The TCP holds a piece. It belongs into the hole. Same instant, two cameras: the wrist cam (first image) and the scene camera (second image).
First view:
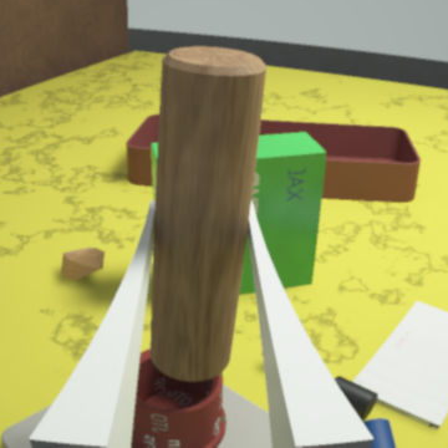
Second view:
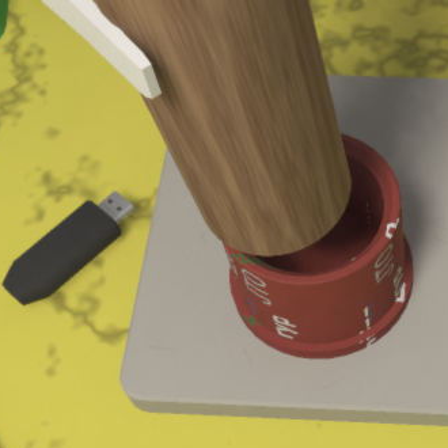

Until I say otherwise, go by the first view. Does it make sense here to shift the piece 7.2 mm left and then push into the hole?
No. Swing the piece's back end 4° left, pivoting on its lower end. Then make that move, and slide it straight in.
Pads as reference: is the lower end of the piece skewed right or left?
left
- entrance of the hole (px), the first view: (172, 376)
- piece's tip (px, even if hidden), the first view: (190, 356)
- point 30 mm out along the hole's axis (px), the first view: (170, 322)
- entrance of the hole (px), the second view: (308, 202)
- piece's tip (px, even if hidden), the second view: (276, 193)
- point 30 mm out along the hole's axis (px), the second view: (290, 116)
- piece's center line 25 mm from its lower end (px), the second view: (251, 123)
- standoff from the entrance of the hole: 11.2 mm
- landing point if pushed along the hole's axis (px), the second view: (283, 222)
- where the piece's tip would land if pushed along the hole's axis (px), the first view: (190, 375)
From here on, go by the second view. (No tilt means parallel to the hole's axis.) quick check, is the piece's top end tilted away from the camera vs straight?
no
